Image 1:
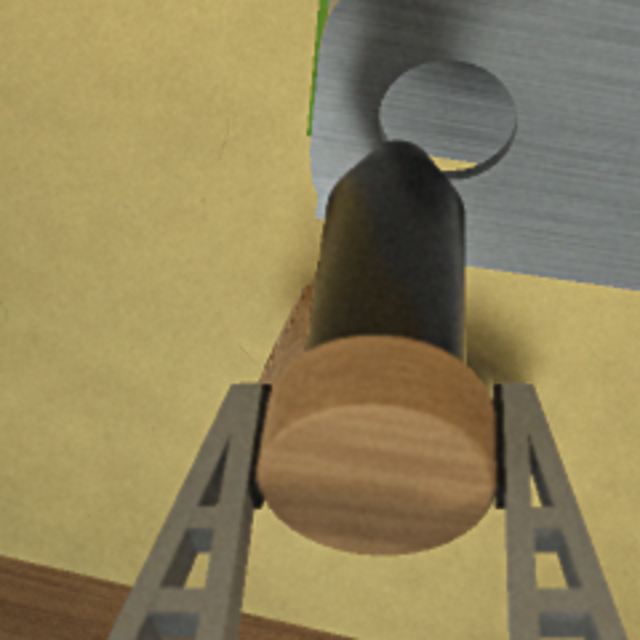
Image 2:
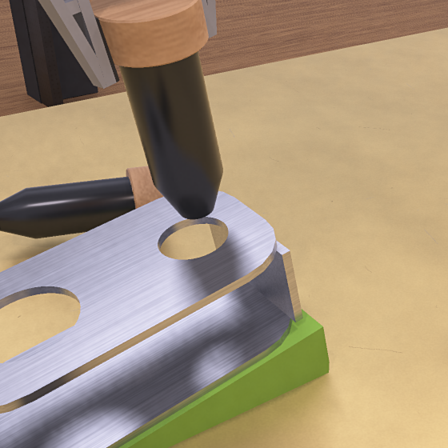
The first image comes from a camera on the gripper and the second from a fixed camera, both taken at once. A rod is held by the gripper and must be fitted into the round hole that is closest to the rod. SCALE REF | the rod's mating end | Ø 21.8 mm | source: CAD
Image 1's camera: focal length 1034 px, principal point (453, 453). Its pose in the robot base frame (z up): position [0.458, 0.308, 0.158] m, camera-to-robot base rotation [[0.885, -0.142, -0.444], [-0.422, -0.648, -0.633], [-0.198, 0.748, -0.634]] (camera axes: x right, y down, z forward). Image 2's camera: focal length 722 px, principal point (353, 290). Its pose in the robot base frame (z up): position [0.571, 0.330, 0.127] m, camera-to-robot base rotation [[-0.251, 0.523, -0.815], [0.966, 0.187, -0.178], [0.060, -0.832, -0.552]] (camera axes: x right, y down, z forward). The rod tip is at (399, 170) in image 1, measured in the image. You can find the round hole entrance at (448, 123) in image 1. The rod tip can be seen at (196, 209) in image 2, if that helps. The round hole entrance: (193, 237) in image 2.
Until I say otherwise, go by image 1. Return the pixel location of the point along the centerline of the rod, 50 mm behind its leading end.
(383, 389)

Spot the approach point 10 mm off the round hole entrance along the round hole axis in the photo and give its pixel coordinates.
(447, 161)

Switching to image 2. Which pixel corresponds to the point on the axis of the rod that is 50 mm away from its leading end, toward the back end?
(159, 61)

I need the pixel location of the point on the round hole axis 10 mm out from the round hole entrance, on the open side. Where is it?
(185, 211)

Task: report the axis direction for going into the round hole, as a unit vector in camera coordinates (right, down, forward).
[0.10, 0.75, 0.65]

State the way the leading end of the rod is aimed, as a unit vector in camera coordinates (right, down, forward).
[0.06, 0.74, 0.67]

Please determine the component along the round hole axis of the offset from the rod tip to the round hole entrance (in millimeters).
4 mm

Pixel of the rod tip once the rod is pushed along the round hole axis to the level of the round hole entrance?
(199, 218)

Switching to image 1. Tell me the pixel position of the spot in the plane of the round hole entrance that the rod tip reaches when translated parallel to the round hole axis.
(399, 156)

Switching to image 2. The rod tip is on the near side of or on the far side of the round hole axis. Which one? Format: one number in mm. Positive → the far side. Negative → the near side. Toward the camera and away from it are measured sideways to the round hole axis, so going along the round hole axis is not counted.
10

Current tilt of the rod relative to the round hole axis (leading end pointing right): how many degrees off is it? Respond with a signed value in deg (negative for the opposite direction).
-2

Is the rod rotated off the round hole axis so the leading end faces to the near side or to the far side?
far side

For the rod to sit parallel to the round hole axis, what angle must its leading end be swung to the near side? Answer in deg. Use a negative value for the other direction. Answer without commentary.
2

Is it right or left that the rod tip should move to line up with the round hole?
left

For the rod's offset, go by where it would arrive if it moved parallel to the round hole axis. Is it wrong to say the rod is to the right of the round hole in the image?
No

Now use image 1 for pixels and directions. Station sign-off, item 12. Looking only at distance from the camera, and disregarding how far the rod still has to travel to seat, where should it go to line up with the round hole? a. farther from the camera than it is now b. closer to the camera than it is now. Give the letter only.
b
